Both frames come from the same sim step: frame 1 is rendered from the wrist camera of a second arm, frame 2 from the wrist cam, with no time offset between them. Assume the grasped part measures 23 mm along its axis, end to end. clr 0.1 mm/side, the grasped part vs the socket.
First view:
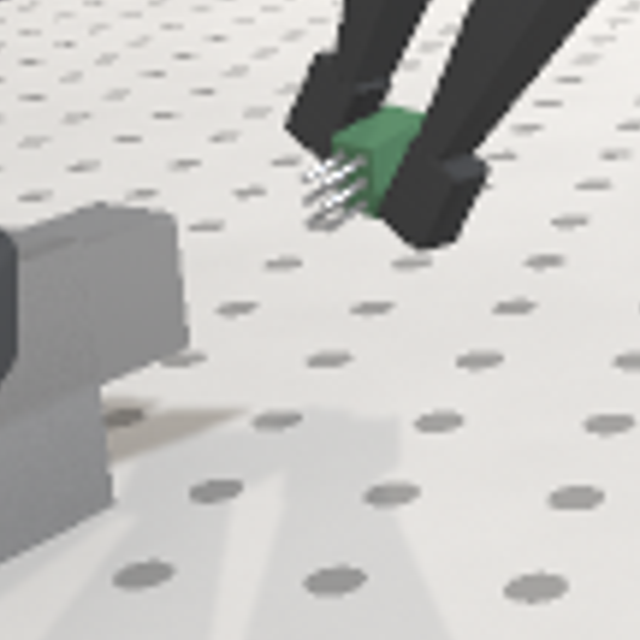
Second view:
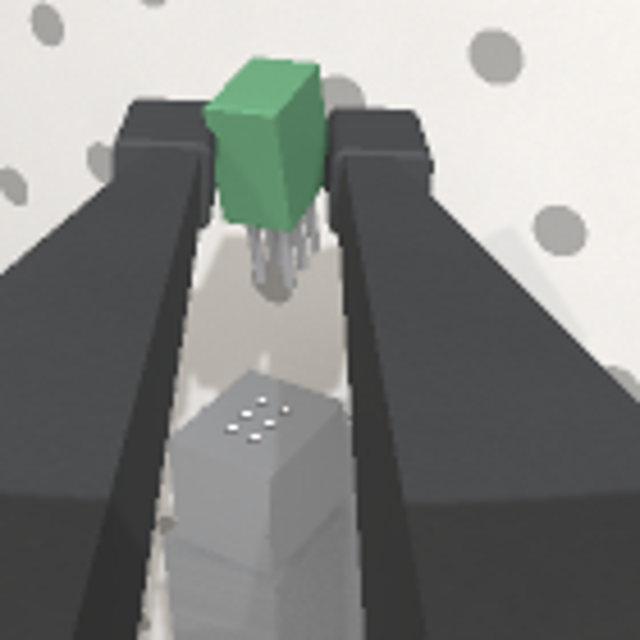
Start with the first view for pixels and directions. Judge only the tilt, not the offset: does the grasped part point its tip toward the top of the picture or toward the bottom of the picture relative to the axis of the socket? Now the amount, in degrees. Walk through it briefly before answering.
Tip at (315, 204)
20 mm back along its center line: (399, 150)
If it were straight, that would be at (404, 169)
The difference has a component of 19.3 px toward the top of the picture
At about 6.63 px/mm, that's 19.3 / 6.63 = 2.9 mm
Its rear end leans asin(2.9 / 20) = 8° that way, so its tip points toward the bottom of the picture
So: Down, 8 degrees
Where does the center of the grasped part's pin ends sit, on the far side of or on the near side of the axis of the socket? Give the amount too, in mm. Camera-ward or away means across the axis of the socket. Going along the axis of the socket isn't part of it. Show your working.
The first view: tip at (315, 204), socket at (144, 273)
The second view: tip at (288, 265), socket at (258, 420)
Let g be the gap along the axis, d the offset away from the first view's camera, and s the offset downward in the first view
s ≈ -0.2 mm
In the first view it looks 26.0 mm out along the axis: 0.78 g - 0.63 d = 26.0
In the second view it looks 17.6 mm out along the axis: 0.79 g + 0.51 d + 0.34 s = 17.6
Solving: g = 27.2 mm, d = -7.5 mm
So: Near side, 7.5 mm
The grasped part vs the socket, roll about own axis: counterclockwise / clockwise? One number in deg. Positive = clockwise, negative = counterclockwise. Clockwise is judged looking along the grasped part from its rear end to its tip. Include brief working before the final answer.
Across its tip, its midline runs from (312, 179) to (317, 229)
Matched to the socket, that would run from (309, 178) to (320, 229)
So it's rolled about 8° counterclockwise
So: -8
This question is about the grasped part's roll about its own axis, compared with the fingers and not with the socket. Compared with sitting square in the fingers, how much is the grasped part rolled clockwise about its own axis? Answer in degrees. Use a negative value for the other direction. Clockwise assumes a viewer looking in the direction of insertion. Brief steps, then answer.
Across its tip, its midline runs from (312, 179) to (317, 229)
Square in the fingers, that would run from (321, 183) to (309, 224)
So it's rolled about 23° clockwise
So: 23
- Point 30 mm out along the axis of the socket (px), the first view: (295, 214)
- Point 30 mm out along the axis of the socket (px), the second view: (250, 218)
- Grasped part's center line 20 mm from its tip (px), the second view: (266, 111)
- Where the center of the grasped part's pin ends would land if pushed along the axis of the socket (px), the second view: (292, 450)
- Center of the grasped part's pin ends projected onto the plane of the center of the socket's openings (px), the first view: (177, 258)
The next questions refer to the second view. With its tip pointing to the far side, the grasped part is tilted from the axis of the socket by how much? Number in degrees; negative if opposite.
6
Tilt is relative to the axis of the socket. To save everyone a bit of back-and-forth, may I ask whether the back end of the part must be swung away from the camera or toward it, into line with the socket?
Away
